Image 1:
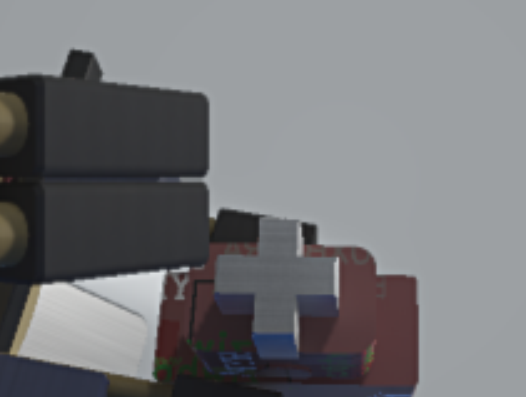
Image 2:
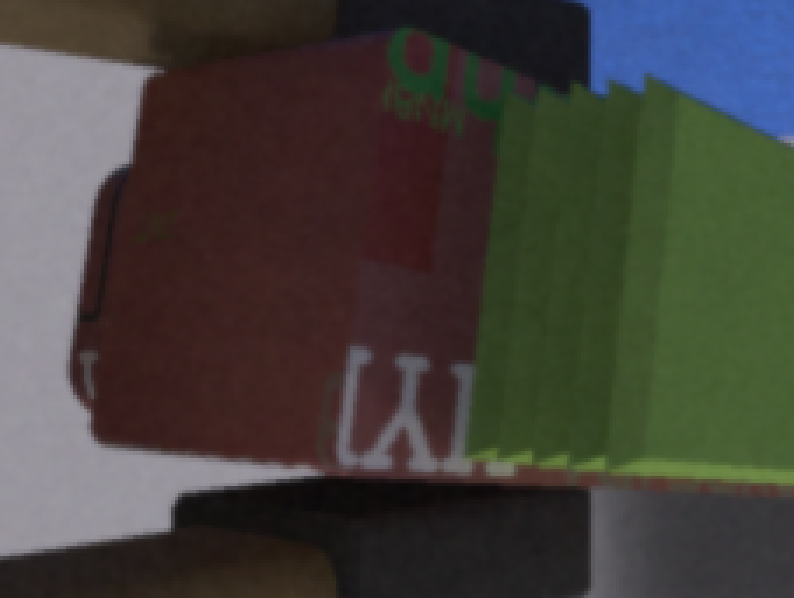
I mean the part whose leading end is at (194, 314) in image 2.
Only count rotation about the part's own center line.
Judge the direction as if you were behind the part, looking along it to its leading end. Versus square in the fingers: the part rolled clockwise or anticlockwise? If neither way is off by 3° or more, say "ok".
Clockwise
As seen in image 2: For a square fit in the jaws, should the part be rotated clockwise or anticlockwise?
Anticlockwise
